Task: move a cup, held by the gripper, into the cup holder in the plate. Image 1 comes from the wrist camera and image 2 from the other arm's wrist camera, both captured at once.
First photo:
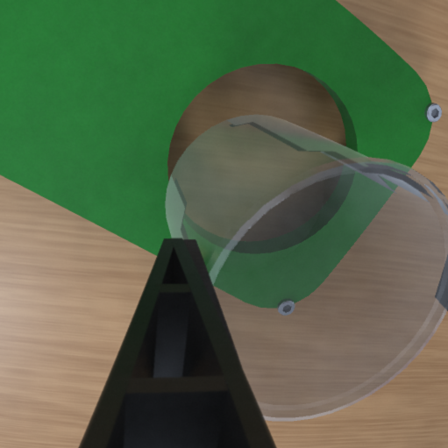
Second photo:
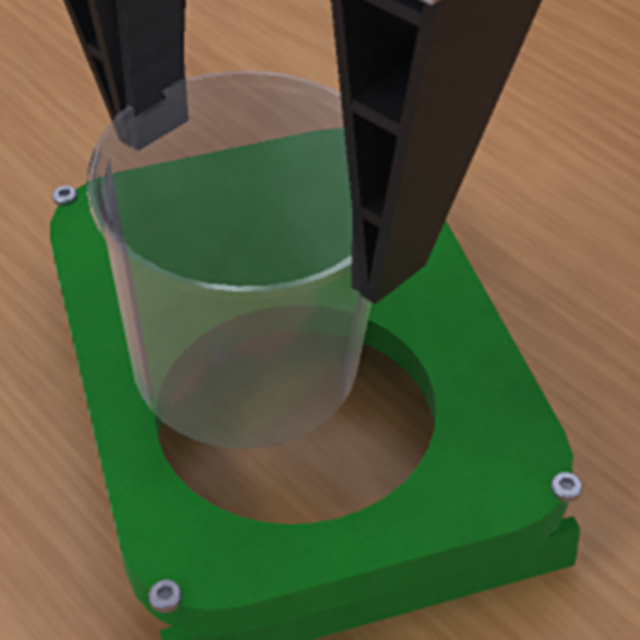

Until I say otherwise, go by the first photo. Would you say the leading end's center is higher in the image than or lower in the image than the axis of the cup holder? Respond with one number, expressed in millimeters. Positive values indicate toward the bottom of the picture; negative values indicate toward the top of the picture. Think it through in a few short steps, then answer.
Leading end at (249, 199), cup holder at (267, 164)
Gap along the axis ≈ 13.0 mm
Pushed straight in, it lands at (237, 180)
Its miss has a component of 17.5 px toward the bottom of the picture
Scale that way ≈ 3.49 px/mm
Offset = 17.5 / 3.49 = 5.0 mm
So: 5.0
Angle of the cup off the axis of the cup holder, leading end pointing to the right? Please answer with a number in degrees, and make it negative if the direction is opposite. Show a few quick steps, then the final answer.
Leading end at (249, 199)
30 mm back along its center line: (299, 257)
If it were straight, that would be at (287, 257)
The difference has a component of 12.3 px to the right
At about 4.61 px/mm, that's 12.3 / 4.61 = 2.7 mm
Its back end leans asin(2.7 / 30) = 5° that way, so its leading end points to the left
So: -5
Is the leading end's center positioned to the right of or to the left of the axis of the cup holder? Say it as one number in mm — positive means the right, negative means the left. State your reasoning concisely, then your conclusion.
Leading end at (249, 199), cup holder at (267, 164)
Gap along the axis ≈ 13.0 mm
Pushed straight in, it lands at (237, 180)
Its miss has a component of 27.9 px to the left
Scale that way ≈ 3.5 px/mm
Offset = 27.9 / 3.5 = 8.0 mm
So: -8.0
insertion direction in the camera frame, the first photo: [0.00, -0.47, 0.88]
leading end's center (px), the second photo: (245, 354)
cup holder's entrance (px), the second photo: (295, 406)
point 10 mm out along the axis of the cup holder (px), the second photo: (293, 371)
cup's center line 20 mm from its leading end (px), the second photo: (245, 284)
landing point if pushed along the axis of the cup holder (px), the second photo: (248, 399)
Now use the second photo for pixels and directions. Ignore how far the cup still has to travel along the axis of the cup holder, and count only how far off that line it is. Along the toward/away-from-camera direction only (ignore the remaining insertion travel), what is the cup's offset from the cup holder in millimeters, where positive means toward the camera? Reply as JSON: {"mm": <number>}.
{"mm": -2.5}
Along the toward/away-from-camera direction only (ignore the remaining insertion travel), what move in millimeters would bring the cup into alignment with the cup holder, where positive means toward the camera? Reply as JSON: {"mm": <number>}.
{"mm": 2.5}
